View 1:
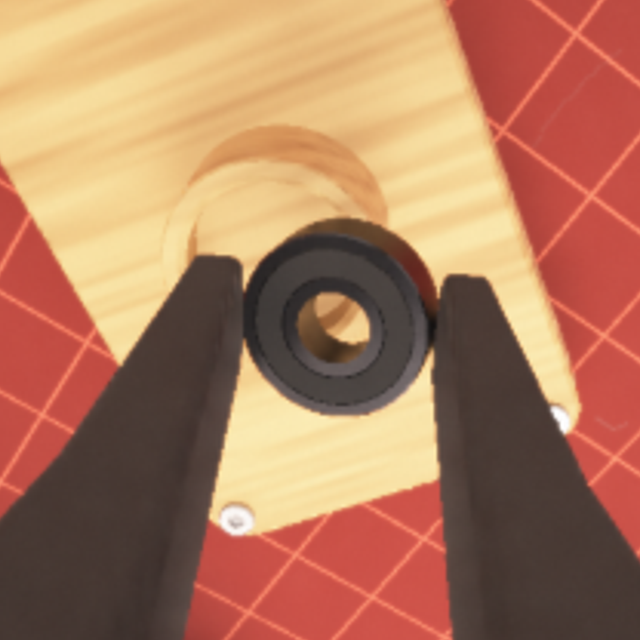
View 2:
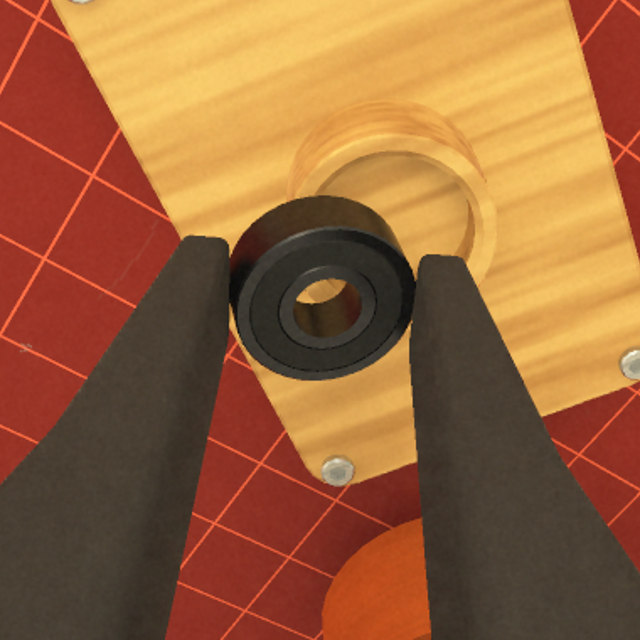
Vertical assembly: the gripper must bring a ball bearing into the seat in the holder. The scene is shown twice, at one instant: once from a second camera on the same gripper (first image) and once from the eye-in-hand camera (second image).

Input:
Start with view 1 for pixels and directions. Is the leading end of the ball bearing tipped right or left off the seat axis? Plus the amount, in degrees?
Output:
11.4° right
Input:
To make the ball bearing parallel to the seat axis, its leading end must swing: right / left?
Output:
Left
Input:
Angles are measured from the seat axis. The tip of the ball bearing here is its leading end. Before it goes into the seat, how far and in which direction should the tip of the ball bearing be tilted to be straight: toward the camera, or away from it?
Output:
3.9° toward the camera
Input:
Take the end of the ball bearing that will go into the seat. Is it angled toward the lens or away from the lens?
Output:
Away from the lens
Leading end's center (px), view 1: [349, 309]
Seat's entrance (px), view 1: [272, 269]
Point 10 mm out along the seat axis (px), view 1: [262, 298]
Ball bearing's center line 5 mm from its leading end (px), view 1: [339, 321]
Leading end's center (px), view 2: [315, 275]
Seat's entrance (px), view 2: [393, 238]
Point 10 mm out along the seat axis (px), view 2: [399, 268]
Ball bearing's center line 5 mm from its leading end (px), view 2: [323, 295]
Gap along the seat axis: 12.0 mm
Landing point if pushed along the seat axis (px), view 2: [314, 238]
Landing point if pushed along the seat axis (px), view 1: [355, 273]
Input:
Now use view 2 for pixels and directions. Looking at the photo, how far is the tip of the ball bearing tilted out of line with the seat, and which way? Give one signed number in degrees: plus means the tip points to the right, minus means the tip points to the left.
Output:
-9.2°
